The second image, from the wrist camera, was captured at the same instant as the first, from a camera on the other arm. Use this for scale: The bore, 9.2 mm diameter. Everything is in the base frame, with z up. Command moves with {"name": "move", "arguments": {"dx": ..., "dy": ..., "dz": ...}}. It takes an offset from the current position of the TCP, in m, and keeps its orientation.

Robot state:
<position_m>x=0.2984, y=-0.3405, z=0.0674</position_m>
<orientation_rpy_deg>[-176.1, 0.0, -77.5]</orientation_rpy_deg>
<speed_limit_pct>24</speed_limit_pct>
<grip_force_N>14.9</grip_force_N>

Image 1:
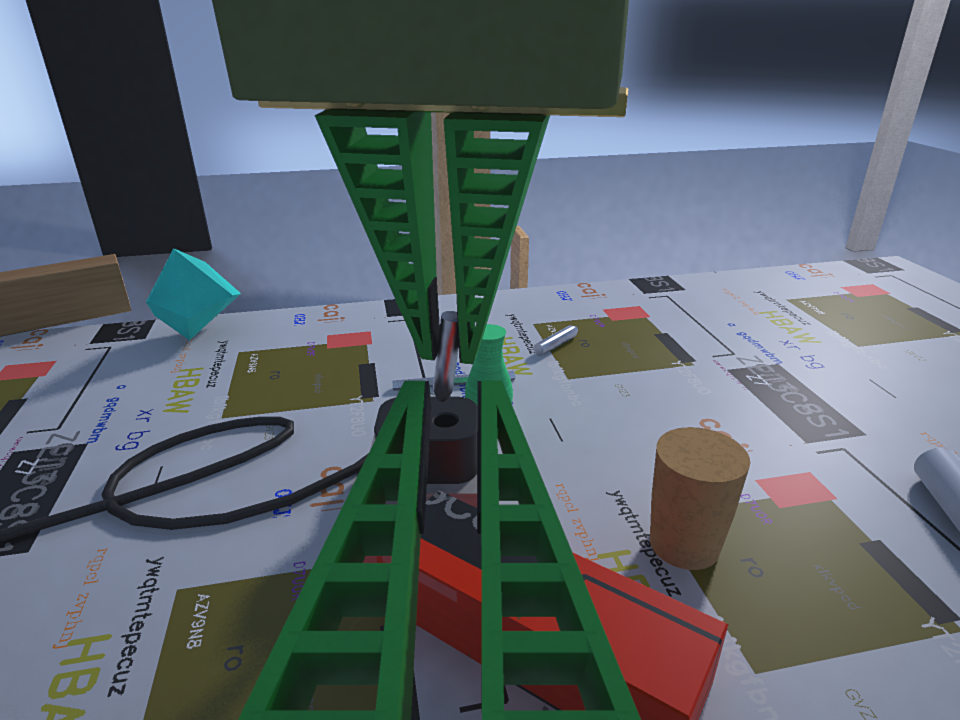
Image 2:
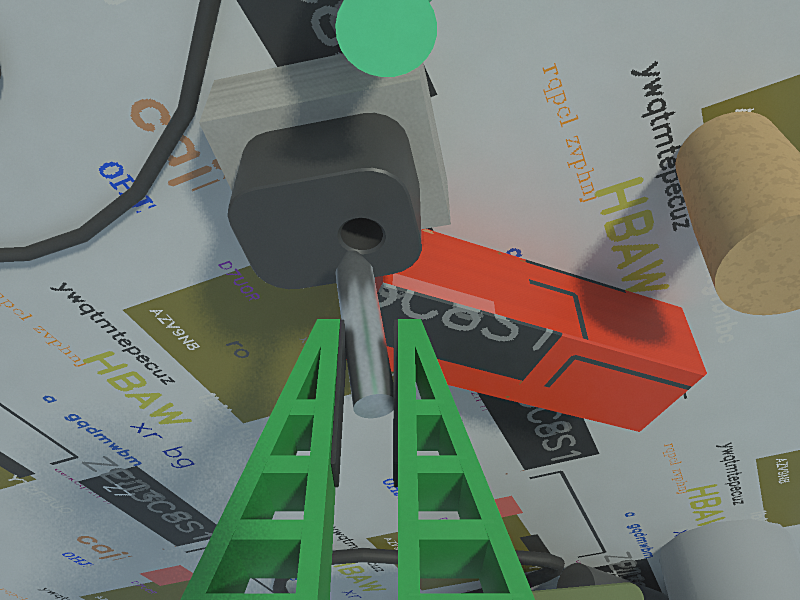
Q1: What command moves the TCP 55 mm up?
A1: {"name": "move", "arguments": {"dx": 0.0000, "dy": 0.0000, "dz": 0.0550}}
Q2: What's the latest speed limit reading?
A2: 24%
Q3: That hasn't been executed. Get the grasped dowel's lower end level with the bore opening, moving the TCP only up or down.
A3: {"name": "move", "arguments": {"dx": 0.0000, "dy": 0.0000, "dz": -0.0080}}
